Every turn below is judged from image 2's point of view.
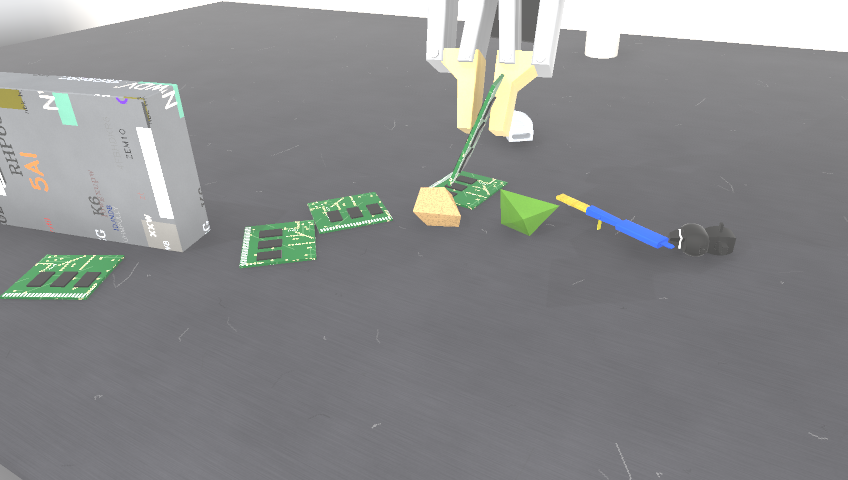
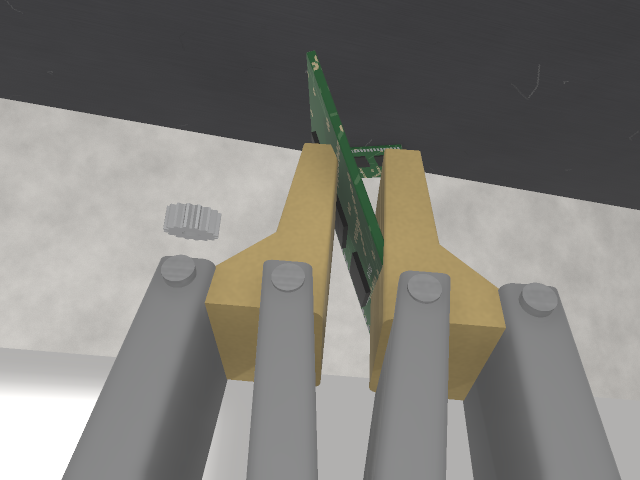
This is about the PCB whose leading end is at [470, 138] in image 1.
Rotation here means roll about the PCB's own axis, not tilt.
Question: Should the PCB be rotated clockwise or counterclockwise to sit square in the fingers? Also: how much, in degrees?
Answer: clockwise, 22 degrees
